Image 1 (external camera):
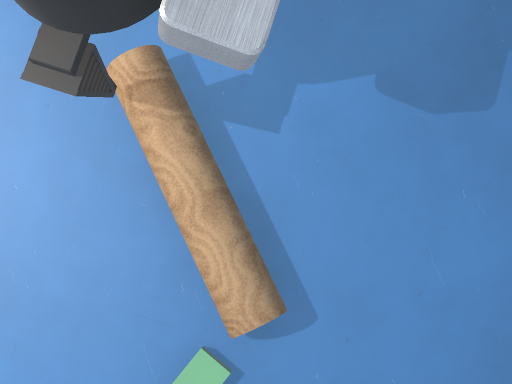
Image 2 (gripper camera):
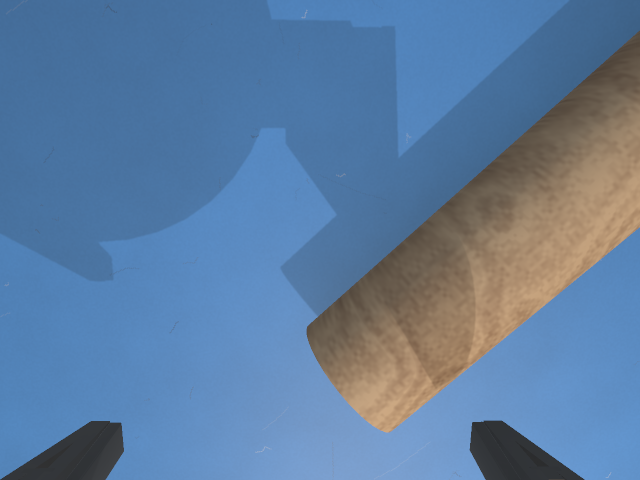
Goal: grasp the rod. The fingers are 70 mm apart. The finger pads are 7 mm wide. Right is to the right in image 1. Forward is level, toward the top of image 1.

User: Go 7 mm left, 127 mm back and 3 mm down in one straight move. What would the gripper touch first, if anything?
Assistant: Nothing
